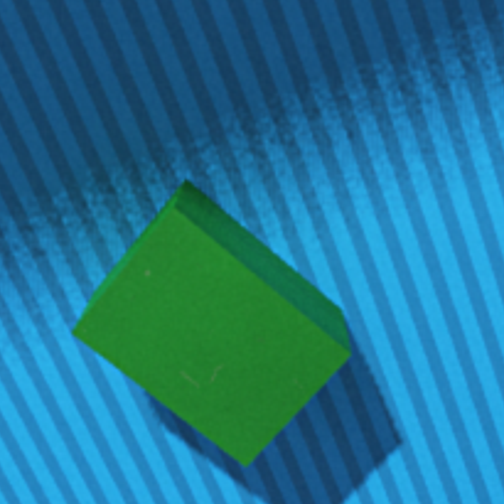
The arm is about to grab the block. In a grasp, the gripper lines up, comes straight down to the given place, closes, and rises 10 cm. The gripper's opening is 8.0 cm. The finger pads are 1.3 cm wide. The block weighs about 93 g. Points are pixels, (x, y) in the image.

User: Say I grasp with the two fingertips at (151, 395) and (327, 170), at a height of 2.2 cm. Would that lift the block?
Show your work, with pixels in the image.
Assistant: Way in: clear.
The fingers overlap it by 1.8 cm from their tips.
Width at the pads: 4.3 cm
Once gripped, the pads press on it head-on.
Weight: about 93 g
Center of mass: (215, 320), 0.2 cm horizontally from the middle of where it's gripped
The pads can hold that.
Answer: Yes
